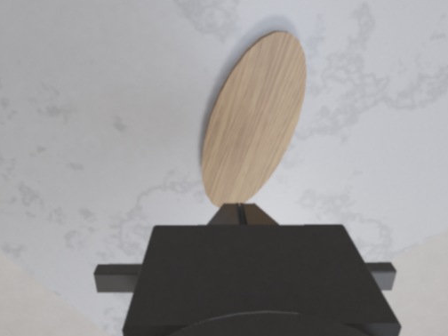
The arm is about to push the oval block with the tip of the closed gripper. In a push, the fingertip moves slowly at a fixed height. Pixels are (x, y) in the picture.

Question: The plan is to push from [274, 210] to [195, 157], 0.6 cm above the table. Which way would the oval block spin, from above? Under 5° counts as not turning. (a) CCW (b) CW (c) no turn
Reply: b
